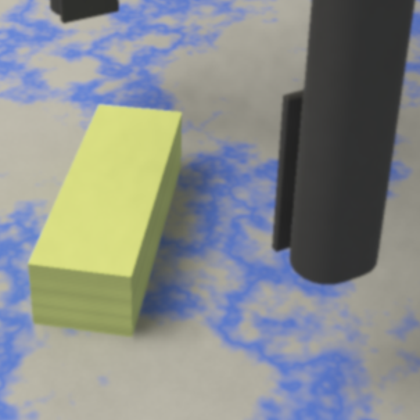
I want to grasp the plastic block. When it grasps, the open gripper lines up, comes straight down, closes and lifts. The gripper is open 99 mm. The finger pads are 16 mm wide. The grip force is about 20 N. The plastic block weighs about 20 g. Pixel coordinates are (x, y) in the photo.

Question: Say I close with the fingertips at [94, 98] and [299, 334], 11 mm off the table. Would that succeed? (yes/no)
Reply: yes
